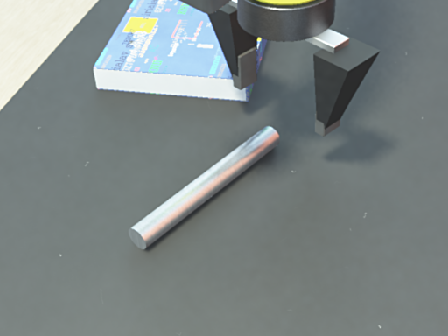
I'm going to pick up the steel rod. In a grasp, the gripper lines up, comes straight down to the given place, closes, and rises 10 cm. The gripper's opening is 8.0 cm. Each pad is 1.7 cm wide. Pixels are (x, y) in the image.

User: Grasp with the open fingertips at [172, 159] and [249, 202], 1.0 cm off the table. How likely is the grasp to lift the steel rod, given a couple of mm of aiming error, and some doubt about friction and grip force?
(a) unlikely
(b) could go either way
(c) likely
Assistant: b
